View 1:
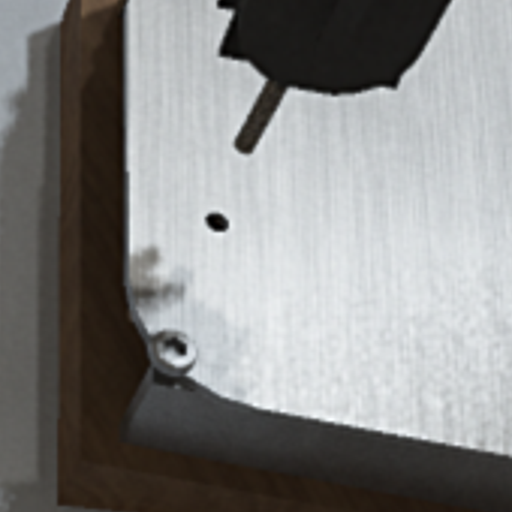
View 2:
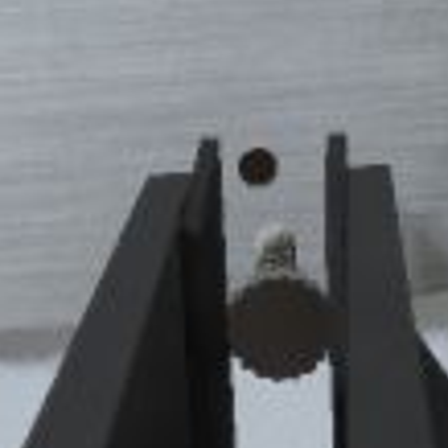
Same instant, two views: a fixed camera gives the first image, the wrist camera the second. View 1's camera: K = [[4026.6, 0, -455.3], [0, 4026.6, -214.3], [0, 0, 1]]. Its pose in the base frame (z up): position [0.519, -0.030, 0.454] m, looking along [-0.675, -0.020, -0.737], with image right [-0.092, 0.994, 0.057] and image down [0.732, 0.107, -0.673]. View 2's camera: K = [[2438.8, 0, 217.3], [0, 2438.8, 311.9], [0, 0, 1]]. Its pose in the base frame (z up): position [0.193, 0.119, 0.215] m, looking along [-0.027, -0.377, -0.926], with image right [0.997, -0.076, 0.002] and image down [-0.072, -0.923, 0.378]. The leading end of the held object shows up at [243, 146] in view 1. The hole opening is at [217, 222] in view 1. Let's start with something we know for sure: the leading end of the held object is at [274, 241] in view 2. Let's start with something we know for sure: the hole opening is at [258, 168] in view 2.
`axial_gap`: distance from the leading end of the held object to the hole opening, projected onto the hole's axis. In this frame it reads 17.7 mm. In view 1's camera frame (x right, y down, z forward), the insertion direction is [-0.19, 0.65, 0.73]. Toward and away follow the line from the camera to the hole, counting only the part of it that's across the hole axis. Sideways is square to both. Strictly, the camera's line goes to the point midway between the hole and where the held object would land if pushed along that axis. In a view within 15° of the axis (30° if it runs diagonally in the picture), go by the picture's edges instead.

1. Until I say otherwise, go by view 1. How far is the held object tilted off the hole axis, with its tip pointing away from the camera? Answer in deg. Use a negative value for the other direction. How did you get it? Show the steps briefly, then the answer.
If it were straight, the held object would be seen about 42° from end-on
It's seen about 42° from end-on
Its back end leans 42 - 42 = 0°
Final answer: 0
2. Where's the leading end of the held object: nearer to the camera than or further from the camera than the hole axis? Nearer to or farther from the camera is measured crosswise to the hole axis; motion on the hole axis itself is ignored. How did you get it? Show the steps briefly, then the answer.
Tip at [243, 146], hole at [217, 222]
Gap along the axis ≈ 17.7 mm
Pushed straight in, it lands at [201, 224]
Its miss has a component of 9.9 px nearer to the camera
Scale that way ≈ 5.71 px/mm
Offset = 9.9 / 5.71 = 1.7 mm
Final answer: Nearer
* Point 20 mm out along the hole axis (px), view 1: [265, 133]
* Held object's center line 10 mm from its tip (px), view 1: [268, 100]
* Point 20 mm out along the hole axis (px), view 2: [260, 220]
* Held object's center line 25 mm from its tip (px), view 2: [280, 326]
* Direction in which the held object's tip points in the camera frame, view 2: [0.01, -0.25, 0.97]
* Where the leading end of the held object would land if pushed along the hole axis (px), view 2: [271, 193]
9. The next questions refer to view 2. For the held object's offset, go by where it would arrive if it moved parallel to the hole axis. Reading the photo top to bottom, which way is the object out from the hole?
Toward the bottom
